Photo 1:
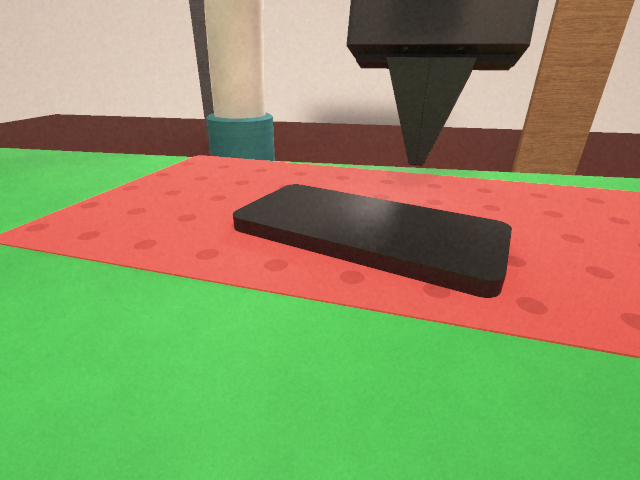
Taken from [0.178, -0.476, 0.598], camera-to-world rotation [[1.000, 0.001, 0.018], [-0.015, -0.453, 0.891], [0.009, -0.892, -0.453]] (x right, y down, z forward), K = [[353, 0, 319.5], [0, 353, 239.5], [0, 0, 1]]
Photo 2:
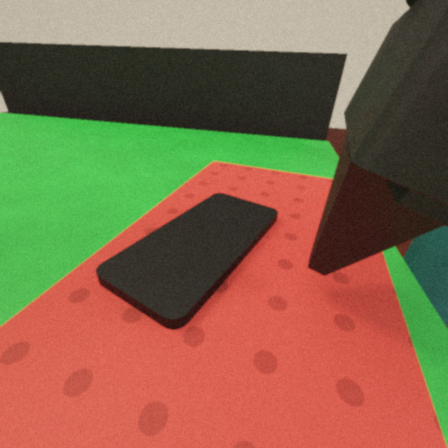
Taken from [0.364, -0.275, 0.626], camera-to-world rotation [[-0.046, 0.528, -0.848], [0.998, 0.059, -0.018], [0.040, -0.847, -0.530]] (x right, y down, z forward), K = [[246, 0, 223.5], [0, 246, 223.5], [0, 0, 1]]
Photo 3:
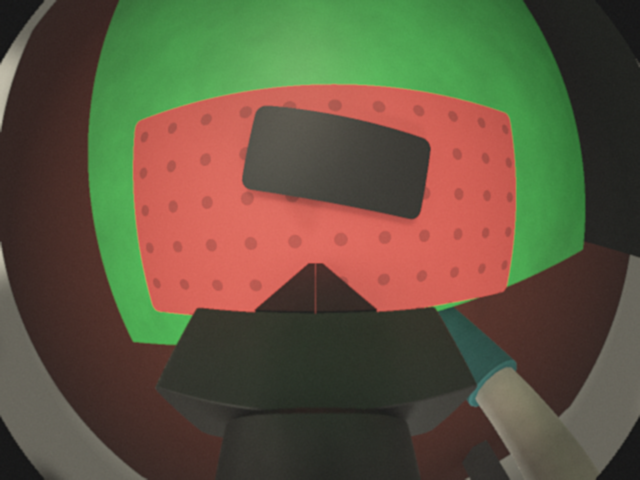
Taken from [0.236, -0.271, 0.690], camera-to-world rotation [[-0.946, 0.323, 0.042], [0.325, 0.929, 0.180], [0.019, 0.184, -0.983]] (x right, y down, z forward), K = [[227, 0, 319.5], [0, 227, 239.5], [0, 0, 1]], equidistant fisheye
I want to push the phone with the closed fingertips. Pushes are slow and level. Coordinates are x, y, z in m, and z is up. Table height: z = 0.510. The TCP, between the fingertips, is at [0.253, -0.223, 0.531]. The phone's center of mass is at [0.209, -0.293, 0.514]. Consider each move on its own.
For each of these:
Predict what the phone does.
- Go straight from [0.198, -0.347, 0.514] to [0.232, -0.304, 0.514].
It slides, and turns counterclockwise by about 30° (seen from above).
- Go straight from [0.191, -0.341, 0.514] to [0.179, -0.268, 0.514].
It slides, and turns clockwise by about 30° (seen from above).
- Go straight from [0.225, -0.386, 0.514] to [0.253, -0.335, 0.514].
It slides, and turns counterclockwise by about 15° (seen from above).
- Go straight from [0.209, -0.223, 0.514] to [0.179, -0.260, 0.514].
It slides, and turns counterclockwise by about 15° (seen from above).
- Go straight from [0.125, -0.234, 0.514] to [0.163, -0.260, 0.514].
It slides along with almost no turn.
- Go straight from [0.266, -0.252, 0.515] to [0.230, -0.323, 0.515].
It slides, and turns clockwise by about 35° (seen from above).
